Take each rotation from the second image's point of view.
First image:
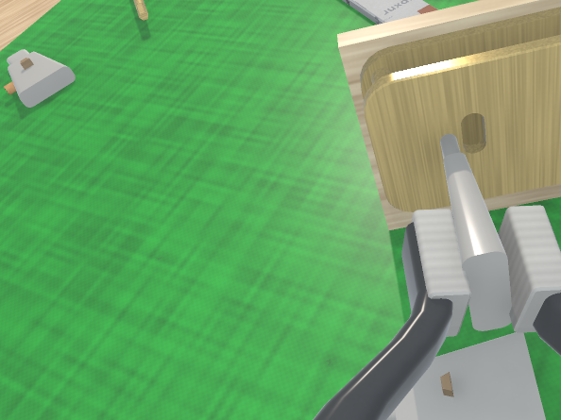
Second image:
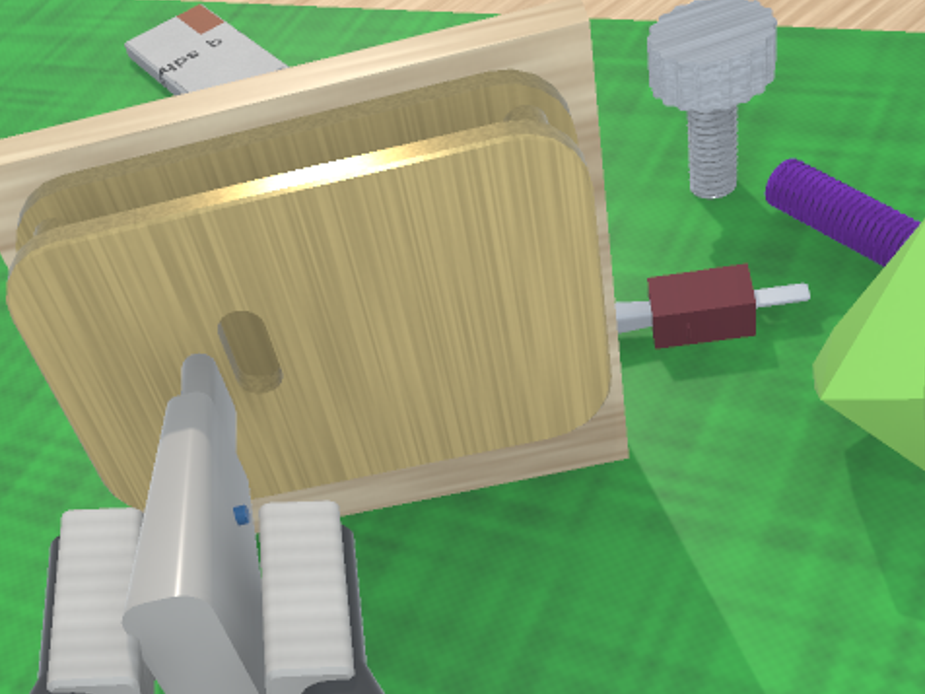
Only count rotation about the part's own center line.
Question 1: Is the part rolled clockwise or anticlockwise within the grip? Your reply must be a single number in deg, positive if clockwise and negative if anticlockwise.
-15.8
